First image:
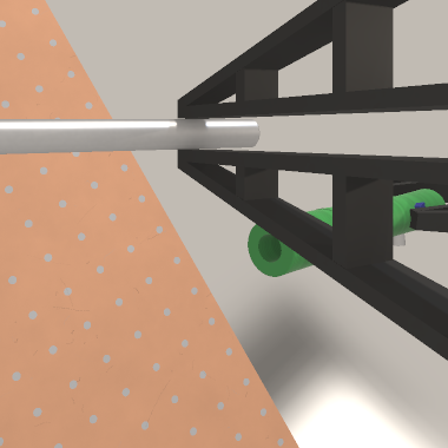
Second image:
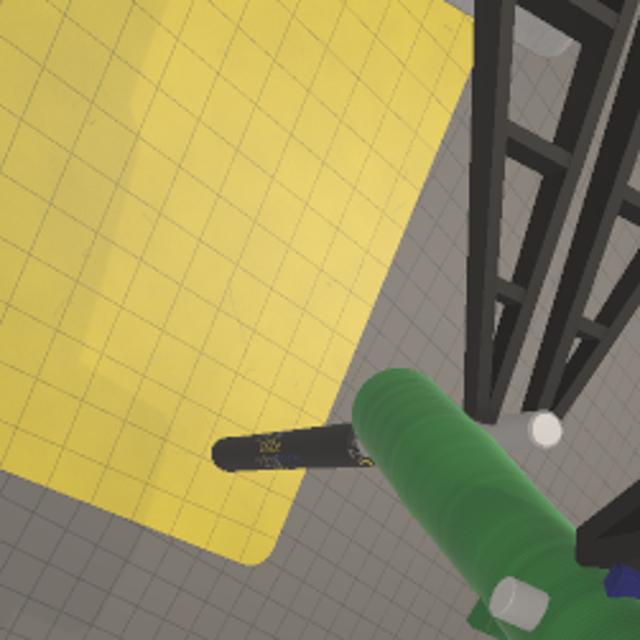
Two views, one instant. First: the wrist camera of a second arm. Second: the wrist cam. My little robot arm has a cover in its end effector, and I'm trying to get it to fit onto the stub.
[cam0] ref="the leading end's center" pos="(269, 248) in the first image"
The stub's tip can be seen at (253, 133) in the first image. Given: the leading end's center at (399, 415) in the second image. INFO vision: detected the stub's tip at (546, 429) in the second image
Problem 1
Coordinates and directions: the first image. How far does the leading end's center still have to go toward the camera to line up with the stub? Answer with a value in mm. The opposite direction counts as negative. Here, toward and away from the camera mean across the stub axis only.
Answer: 9.7

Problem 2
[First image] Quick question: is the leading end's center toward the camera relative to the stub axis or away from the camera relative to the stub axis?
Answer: Away

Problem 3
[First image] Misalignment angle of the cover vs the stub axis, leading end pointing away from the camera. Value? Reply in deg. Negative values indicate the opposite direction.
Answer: -20

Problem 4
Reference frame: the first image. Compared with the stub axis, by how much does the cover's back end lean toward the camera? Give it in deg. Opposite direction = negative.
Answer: -20

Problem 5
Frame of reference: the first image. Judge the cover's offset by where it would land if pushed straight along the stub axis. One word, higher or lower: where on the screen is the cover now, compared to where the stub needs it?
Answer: lower

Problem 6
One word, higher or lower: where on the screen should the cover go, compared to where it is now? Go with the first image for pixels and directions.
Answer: higher
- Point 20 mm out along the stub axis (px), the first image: (338, 131)
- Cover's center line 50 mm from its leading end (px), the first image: (378, 220)
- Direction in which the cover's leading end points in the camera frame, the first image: [-0.69, 0.00, -0.72]
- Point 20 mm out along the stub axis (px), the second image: (624, 423)
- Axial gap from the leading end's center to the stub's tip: 8.0 mm
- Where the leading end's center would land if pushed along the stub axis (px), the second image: (375, 418)
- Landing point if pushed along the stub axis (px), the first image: (235, 252)

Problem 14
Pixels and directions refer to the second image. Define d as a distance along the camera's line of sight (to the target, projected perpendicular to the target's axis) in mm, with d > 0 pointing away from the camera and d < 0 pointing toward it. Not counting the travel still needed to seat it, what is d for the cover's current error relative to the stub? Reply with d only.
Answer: -23.7
